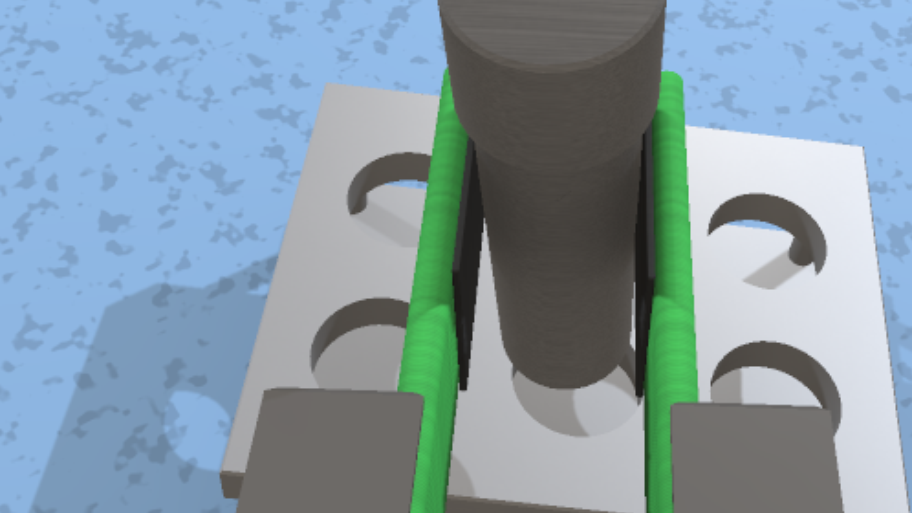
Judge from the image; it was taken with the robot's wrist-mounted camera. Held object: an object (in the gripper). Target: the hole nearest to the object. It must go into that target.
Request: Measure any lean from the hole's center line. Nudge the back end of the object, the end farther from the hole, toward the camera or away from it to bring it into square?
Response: Away from it

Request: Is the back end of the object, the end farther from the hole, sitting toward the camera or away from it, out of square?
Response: Toward the camera

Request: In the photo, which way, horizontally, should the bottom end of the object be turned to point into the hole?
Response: Left

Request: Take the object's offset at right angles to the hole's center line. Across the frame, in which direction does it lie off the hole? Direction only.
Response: left

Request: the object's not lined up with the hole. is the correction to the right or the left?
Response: to the right

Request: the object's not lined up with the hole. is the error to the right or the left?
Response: to the left

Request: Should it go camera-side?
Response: No.

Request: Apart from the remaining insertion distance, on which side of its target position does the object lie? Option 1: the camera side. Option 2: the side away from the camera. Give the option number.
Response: 1
